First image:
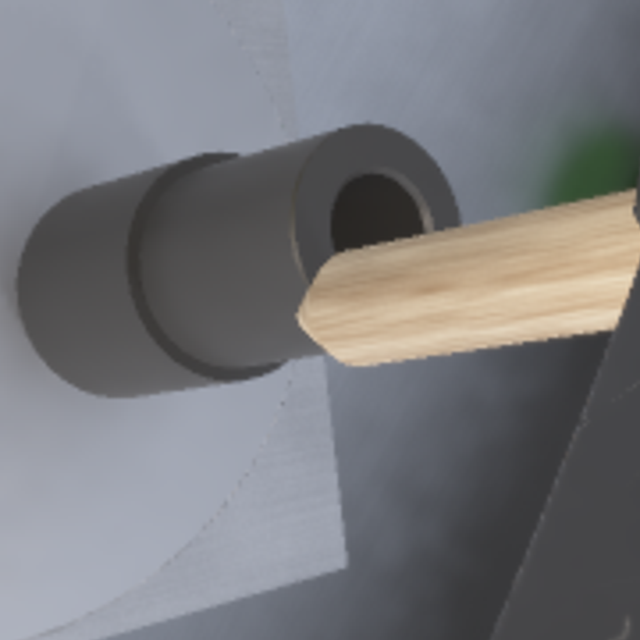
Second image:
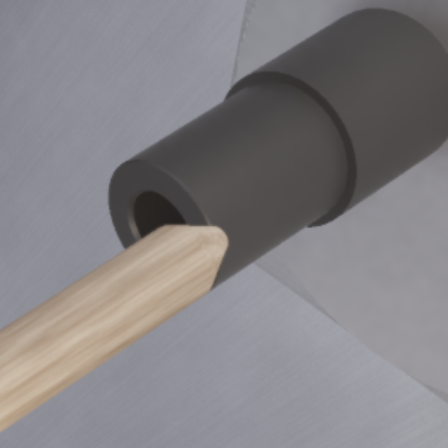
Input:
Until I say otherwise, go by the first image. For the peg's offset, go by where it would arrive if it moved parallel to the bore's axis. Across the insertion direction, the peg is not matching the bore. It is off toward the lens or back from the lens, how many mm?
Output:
Toward the lens, 15.6 mm.

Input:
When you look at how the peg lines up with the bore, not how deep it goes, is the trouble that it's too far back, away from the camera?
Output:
No

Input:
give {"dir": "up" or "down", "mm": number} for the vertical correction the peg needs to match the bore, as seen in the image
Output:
{"dir": "up", "mm": 9.0}

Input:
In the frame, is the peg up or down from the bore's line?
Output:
It's down from the line in the frame.
